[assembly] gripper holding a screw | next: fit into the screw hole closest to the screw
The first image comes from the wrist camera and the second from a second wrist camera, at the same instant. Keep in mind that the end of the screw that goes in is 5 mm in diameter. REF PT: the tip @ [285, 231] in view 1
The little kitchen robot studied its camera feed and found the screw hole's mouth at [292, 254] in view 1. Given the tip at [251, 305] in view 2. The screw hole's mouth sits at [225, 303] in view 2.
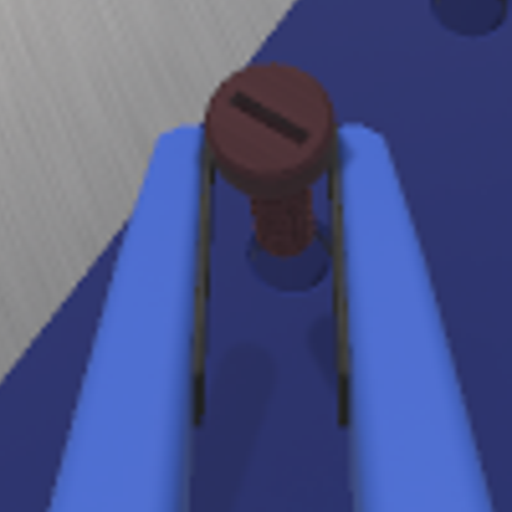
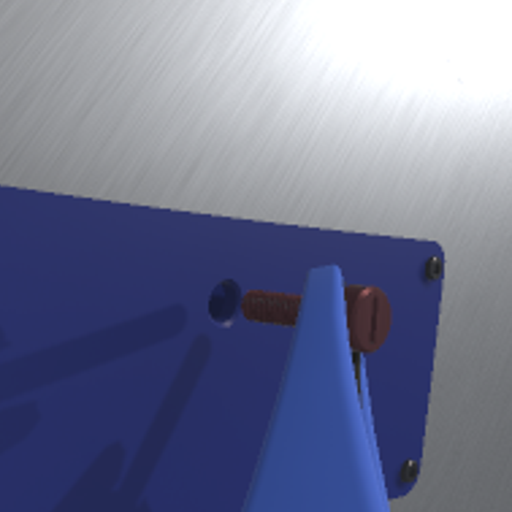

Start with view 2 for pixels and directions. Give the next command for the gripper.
Tilt the screw's rear end 2.3 degrees toward the bottom of the picture and 2.1 degrees away from the viewer, pivoting on its tip. Then slide it straight in.
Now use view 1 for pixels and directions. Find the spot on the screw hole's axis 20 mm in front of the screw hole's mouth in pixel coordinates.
[294, 162]
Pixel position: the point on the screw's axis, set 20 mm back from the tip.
[271, 133]
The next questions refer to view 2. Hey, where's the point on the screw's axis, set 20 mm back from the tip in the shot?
[357, 318]
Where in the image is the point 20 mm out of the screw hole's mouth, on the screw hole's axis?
[329, 322]
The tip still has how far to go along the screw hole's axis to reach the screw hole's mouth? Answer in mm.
6 mm
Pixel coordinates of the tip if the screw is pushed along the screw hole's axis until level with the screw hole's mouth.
[224, 300]
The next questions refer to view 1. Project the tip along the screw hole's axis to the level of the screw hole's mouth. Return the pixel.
[285, 254]
